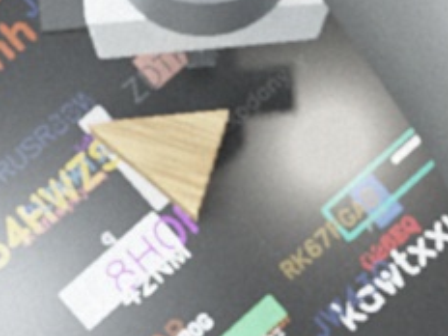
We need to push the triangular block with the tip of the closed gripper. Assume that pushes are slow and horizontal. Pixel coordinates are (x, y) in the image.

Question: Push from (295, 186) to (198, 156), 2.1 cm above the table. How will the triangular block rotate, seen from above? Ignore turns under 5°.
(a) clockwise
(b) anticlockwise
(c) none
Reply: c
